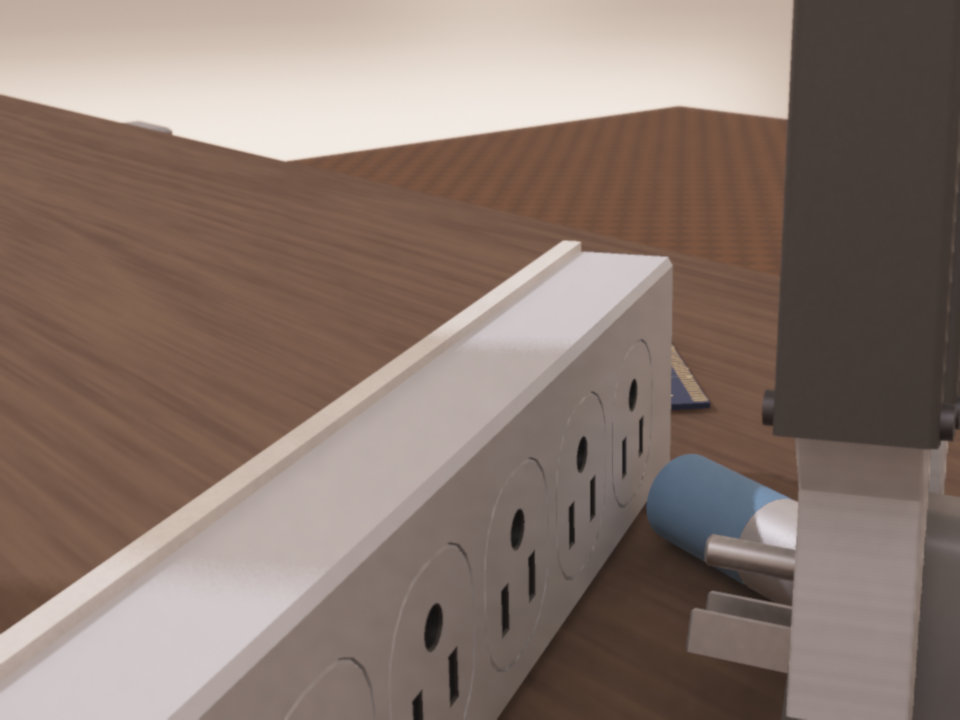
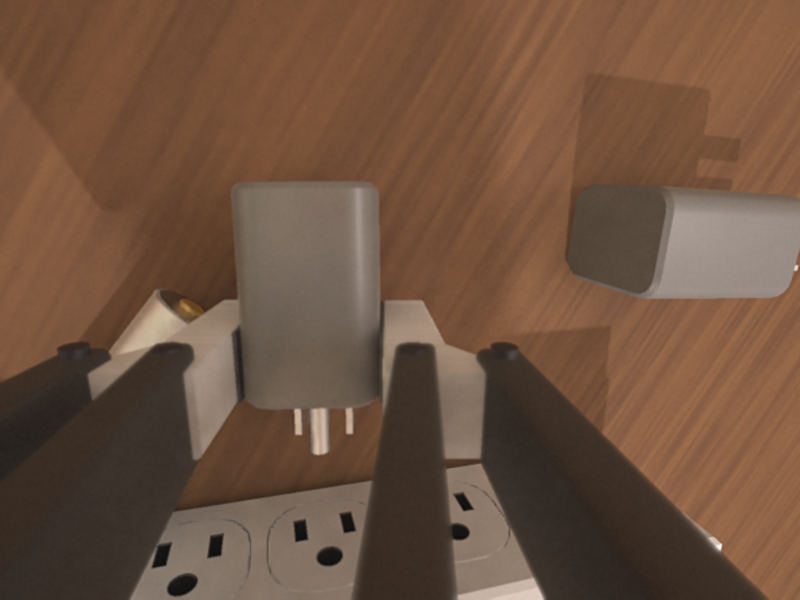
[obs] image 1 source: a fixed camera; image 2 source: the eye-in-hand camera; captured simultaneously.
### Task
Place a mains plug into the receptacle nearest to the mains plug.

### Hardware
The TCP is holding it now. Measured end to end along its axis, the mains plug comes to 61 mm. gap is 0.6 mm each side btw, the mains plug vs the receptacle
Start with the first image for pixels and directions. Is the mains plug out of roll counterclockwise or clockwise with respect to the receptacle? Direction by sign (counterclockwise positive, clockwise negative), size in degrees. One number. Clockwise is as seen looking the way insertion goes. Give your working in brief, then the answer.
Across its tip, its midline runs from (695, 639) to (709, 534)
Matched to the receptacle, that would run from (697, 635) to (706, 537)
So it's rolled about 14° clockwise
Answer: -14
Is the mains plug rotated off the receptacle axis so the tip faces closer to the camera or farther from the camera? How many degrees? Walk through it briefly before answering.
If it were straight, the mains plug would be seen about 79° from end-on
It's seen about 80° from end-on
Its tail end leans 80 - 79 = 1° farther from the camera, so its tip points closer to the camera
Answer: 1° closer
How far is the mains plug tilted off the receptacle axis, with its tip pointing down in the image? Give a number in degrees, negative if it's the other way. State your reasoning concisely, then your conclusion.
Tip at (702, 587)
30 mm back along its center line: (906, 627)
If it were straight, that would be at (907, 615)
The difference has a component of 11.8 px down in the image
At about 7.0 px/mm, that's 11.8 / 7.0 = 1.7 mm
Its tail end leans asin(1.7 / 30) = 3° that way, so its tip points up in the image
Answer: -3
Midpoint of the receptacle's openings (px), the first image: (518, 563)
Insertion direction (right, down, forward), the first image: [-0.93, -0.08, 0.35]
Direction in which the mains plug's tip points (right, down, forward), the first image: [-0.93, -0.14, 0.33]
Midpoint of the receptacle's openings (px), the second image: (326, 539)
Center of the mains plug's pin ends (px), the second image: (323, 439)
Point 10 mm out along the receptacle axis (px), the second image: (325, 506)
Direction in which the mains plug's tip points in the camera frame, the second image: [0.01, 0.98, 0.19]
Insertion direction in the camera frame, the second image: [0.00, 0.97, 0.25]
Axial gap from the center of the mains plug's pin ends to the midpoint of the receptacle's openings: 29.5 mm
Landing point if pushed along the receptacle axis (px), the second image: (326, 540)
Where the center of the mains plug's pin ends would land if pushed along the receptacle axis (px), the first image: (518, 561)
